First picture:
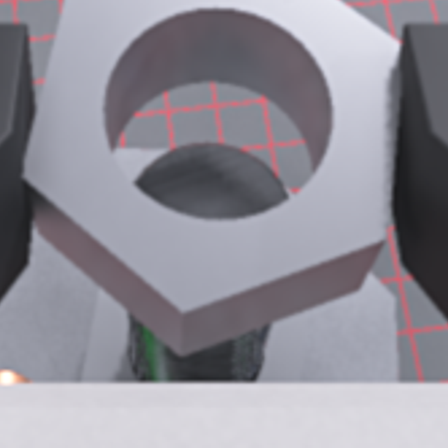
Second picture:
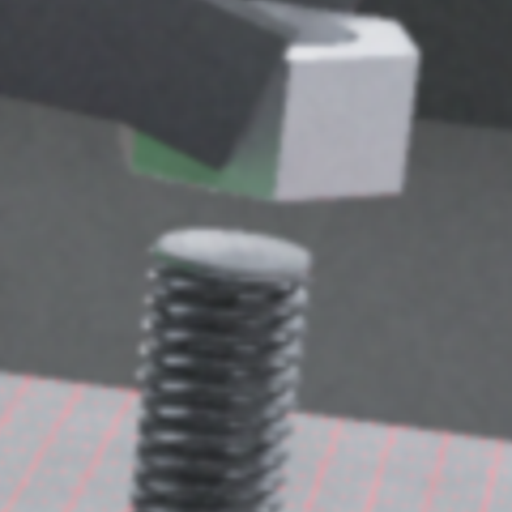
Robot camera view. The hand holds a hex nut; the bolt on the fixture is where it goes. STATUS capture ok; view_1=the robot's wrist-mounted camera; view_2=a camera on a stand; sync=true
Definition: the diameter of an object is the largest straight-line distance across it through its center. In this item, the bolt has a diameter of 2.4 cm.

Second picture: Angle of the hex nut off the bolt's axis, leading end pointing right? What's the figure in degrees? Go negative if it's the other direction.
0
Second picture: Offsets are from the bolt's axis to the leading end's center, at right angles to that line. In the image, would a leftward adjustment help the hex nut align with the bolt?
Yes
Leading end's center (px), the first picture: [211, 174]
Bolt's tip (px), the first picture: [208, 222]
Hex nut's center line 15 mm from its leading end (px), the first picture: [216, 128]
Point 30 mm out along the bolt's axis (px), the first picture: [217, 136]
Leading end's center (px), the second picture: [256, 166]
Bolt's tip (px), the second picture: [233, 249]
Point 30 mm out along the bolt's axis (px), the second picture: [257, 48]
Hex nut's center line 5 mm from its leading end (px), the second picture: [260, 132]
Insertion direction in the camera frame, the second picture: [-0.06, 0.95, 0.29]
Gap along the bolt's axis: 13 mm
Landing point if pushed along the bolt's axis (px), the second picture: [246, 251]
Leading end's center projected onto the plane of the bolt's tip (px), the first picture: [208, 208]
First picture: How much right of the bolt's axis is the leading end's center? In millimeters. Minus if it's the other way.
0
